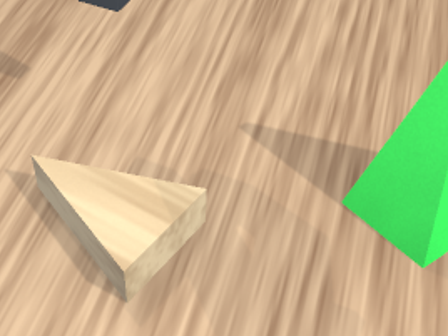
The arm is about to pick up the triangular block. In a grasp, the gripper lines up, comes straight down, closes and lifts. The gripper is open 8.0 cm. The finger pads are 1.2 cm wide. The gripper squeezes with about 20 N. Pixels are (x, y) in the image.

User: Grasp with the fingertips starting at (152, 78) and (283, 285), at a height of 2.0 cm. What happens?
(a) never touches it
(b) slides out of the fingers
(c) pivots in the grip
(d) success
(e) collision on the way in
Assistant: a
